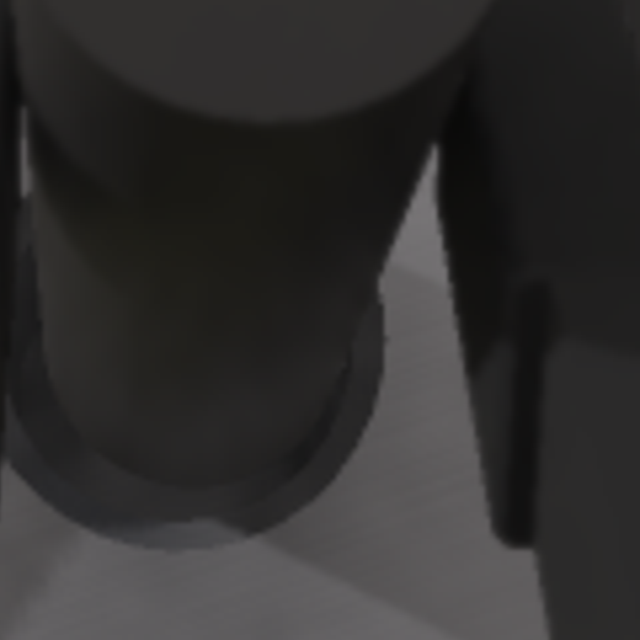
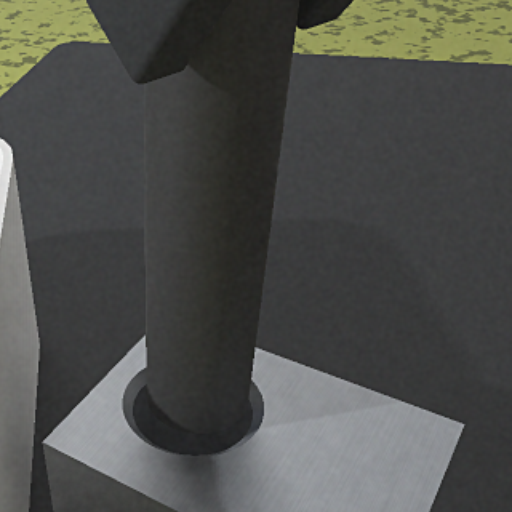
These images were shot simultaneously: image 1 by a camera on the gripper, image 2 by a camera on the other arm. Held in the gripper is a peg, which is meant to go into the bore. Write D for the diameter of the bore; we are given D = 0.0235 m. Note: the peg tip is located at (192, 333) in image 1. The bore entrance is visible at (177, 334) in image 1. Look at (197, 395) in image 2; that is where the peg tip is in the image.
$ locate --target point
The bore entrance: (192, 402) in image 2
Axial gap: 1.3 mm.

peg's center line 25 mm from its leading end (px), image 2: (203, 292)
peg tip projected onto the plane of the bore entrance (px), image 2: (196, 400)
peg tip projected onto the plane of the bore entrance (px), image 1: (192, 336)

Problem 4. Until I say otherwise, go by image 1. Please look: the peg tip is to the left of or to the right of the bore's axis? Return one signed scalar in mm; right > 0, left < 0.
1.0

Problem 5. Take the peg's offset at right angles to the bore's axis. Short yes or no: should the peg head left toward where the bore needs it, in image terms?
Yes

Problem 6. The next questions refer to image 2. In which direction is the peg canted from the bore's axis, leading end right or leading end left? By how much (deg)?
0°

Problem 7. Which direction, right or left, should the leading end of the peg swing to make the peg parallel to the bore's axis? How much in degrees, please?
0°

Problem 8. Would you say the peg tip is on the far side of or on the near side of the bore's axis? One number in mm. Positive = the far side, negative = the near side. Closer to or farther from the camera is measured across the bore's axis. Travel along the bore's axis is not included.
0.6

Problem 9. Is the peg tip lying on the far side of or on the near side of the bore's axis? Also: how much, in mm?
0.6 mm to the far side
